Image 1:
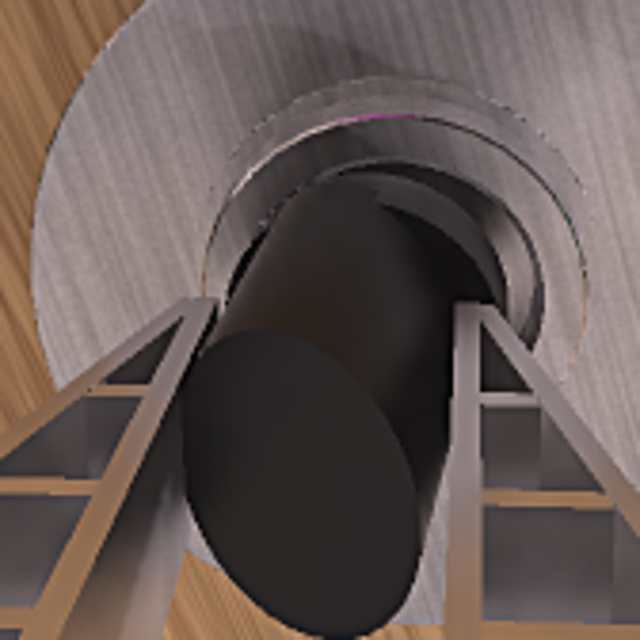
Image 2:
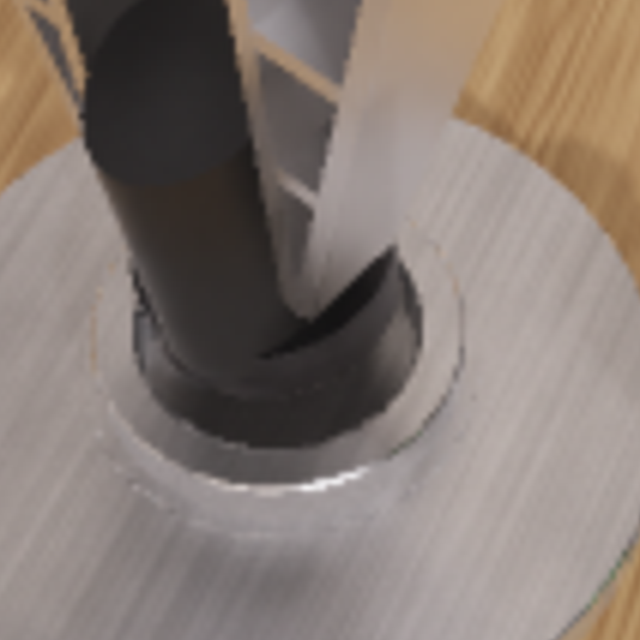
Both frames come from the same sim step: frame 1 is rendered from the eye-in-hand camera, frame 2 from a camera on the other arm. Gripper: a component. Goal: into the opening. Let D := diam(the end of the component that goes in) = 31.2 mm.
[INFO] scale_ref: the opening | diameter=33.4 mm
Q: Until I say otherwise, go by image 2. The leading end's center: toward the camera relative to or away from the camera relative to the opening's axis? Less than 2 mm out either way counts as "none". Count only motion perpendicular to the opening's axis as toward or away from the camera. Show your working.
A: Image 2: leading end at [276, 295], opening at [278, 326]
Image 1: leading end at [376, 292], opening at [393, 299]
Let g be the gap along the axis, d the offset away from image 2's camera, and s the offset to the right in image 2
s ≈ 0.2 mm
In image 2 it looks 3.8 mm out along the axis: 0.53 g + 0.85 d = 3.8
In image 1 it looks -0.6 mm out along the axis: 0.4 g - 0.55 d - 0.73 s = -0.6
Solving: g = 2.7 mm, d = 2.8 mm
Answer: away
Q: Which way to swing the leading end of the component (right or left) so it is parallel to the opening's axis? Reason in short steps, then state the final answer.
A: Leading end at [276, 295]
30 mm back along its center line: [225, 135]
If it were straight, that would be at [259, 143]
The difference has a component of 32.2 px left
At about 9.34 px/mm, that's 32.2 / 9.34 = 3.4 mm
Its tail end leans asin(3.4 / 30) = 7° that way, so its leading end points right
Answer: left
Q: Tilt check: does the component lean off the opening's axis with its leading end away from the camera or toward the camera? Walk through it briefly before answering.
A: Leading end at [276, 295]
30 mm back along its center line: [225, 135]
If it were straight, that would be at [259, 143]
The difference has a component of 11.8 px away from the camera
At about 7.51 px/mm, that's 11.8 / 7.51 = 1.6 mm
Its tail end leans asin(1.6 / 30) = 3° that way, so its leading end points toward the camera
Answer: toward
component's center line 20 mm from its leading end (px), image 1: [343, 375]
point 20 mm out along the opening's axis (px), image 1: [385, 374]
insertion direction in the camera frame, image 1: [0.04, -0.33, 0.94]
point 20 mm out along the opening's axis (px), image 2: [267, 232]
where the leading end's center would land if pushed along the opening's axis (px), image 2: [277, 307]
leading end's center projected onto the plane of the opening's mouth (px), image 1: [377, 283]
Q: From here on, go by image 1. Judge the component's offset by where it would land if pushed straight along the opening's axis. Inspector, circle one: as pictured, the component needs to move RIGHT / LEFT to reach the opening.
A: Right
